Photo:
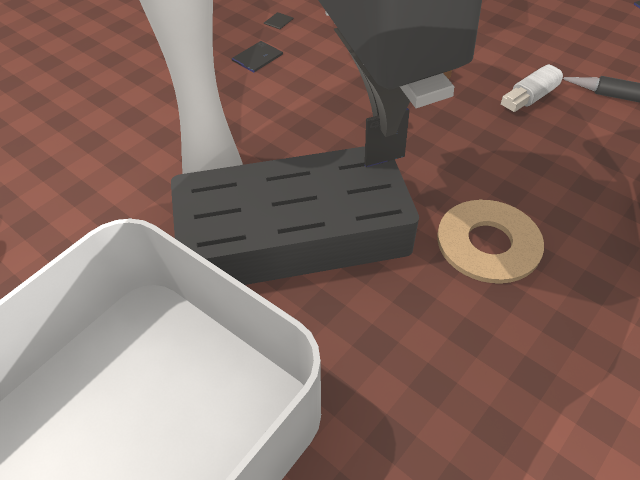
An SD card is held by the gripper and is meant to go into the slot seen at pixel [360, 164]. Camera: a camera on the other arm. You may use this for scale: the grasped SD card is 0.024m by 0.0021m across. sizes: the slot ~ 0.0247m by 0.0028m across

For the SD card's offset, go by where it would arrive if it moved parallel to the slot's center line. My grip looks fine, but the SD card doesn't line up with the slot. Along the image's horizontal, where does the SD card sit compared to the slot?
To the right of it.

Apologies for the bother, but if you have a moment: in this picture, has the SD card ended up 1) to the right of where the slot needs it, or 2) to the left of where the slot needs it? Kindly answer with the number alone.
1

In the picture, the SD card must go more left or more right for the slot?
More left

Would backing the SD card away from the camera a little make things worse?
Yes

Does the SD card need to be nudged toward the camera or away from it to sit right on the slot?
Toward it

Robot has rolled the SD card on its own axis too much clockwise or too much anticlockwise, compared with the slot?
anticlockwise
